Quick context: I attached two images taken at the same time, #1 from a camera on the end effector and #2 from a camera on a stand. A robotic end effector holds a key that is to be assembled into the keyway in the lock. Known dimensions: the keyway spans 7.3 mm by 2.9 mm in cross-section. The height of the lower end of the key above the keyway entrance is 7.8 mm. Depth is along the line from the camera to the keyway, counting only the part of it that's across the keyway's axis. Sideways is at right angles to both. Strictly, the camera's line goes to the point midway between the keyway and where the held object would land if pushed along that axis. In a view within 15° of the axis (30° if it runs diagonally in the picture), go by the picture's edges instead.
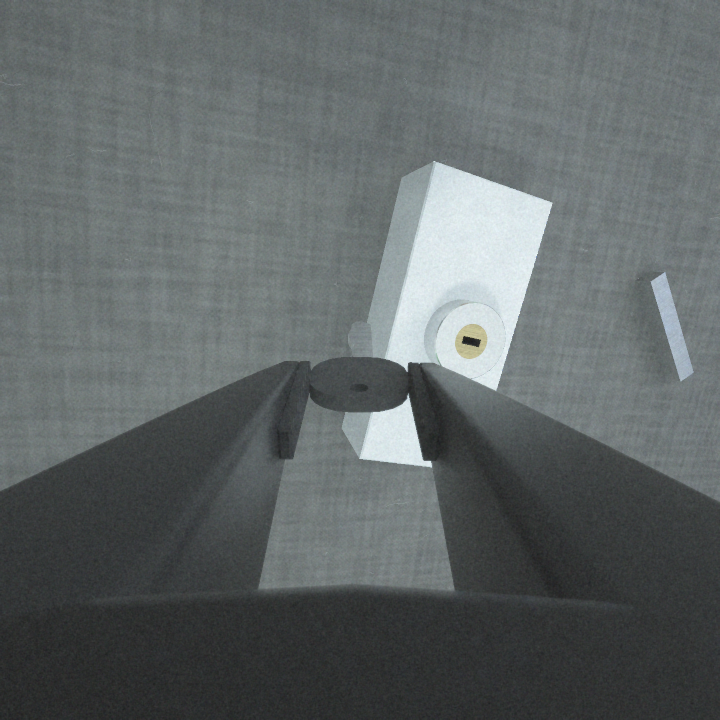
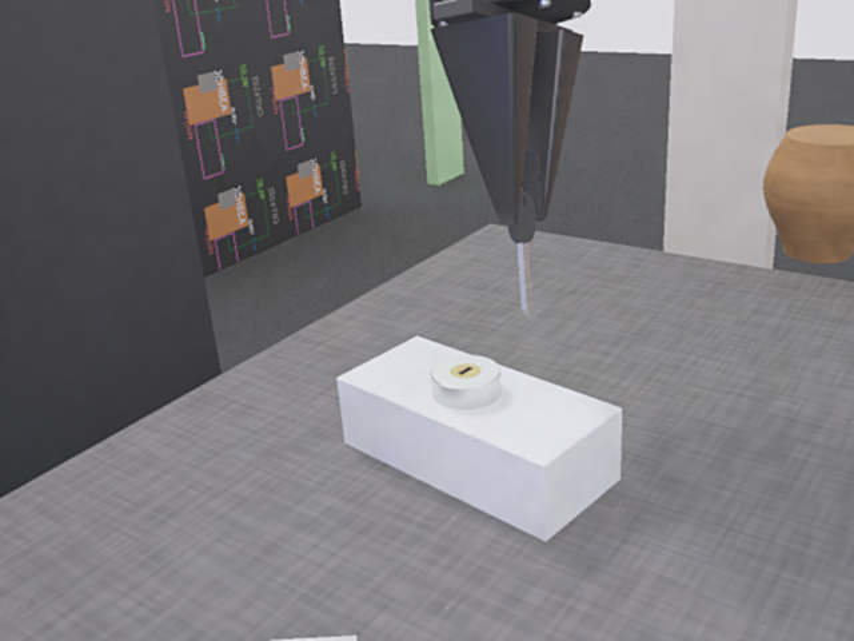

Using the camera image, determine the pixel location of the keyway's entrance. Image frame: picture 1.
[471, 341]
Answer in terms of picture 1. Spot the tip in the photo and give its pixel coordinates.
[359, 325]
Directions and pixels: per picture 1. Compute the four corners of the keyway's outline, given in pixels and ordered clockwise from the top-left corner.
[463, 335], [481, 339], [478, 347], [461, 343]
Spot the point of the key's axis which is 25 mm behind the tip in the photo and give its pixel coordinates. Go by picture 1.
[359, 354]
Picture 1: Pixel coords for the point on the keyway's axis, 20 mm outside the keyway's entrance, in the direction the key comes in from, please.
[502, 352]
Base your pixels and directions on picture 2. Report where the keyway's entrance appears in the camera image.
[465, 371]
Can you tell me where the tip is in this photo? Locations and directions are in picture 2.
[528, 314]
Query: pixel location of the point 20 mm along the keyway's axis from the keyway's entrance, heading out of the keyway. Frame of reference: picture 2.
[462, 326]
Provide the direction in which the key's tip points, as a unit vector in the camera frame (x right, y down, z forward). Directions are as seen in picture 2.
[0.08, 0.99, 0.13]
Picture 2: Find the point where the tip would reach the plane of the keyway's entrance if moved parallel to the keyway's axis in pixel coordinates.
[528, 330]
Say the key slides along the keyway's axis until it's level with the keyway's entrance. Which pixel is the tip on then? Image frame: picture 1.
[353, 322]
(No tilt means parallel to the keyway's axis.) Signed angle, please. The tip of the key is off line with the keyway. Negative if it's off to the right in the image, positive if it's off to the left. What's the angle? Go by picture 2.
-2°
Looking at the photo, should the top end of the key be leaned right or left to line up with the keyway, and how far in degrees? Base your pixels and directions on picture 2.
Right, 2°
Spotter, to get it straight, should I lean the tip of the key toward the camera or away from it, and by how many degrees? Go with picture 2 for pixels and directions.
Away from the camera, 17°
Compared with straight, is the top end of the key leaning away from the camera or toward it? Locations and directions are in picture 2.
Away
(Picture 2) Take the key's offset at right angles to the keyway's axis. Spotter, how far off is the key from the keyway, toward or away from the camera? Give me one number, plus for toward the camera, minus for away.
-35.3 mm
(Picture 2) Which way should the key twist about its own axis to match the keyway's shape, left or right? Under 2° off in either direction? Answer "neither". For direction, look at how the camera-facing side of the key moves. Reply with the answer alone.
left
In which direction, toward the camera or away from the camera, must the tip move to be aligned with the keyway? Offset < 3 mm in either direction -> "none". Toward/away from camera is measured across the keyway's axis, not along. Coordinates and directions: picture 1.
away
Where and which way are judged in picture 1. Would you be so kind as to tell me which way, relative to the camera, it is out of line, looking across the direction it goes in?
Toward the camera
